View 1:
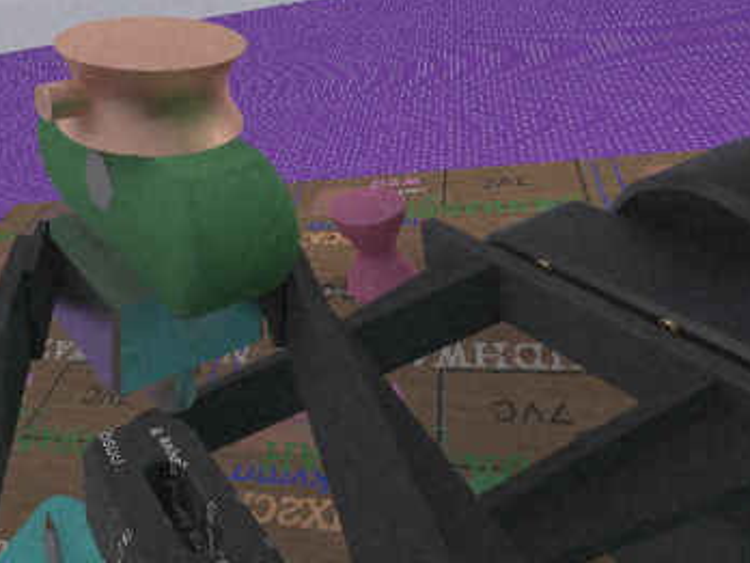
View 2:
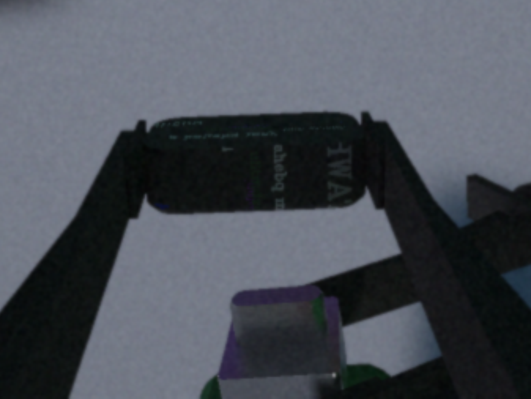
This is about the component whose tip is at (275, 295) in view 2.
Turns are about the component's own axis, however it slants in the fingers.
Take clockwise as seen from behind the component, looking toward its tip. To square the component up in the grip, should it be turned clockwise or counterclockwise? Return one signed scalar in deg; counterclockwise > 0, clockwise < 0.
-28
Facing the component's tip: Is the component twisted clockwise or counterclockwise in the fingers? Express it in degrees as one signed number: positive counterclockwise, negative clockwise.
-28
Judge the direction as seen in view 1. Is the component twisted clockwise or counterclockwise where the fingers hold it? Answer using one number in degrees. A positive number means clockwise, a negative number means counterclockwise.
-28
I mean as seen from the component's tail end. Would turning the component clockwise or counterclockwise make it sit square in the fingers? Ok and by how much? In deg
28° clockwise
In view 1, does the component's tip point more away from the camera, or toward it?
Away
